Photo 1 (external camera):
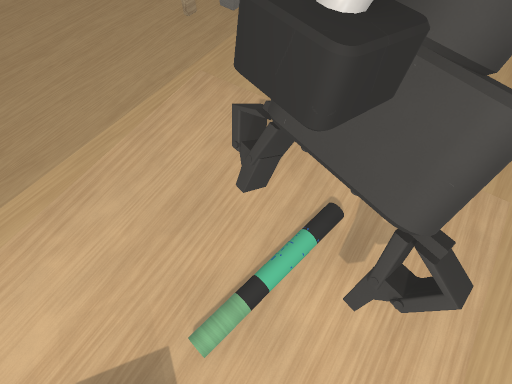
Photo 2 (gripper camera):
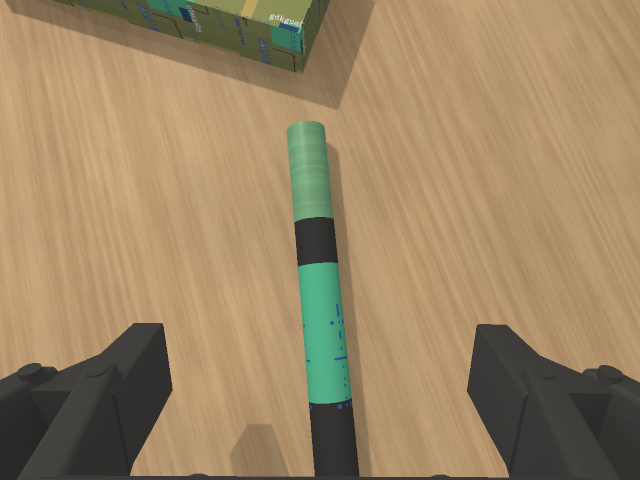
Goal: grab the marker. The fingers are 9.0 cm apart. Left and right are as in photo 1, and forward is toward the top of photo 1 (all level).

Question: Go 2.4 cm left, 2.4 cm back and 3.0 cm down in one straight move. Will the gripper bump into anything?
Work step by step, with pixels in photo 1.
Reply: Path of the gripper's tip: (299, 235) to (262, 287)
Height above the table: 4.2 cm to 1.2 cm
Nothing is in the way.
Answer: No.
